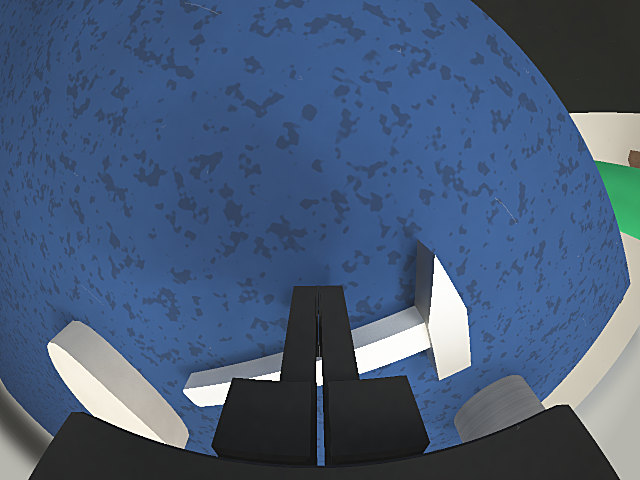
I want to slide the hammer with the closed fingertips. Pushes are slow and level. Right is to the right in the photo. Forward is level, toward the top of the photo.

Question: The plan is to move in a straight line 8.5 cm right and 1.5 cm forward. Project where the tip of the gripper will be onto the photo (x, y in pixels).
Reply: (488, 269)

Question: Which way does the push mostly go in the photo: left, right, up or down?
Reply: right

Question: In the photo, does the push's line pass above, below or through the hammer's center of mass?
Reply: Above it

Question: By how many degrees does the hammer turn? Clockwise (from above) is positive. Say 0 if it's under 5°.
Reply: 55
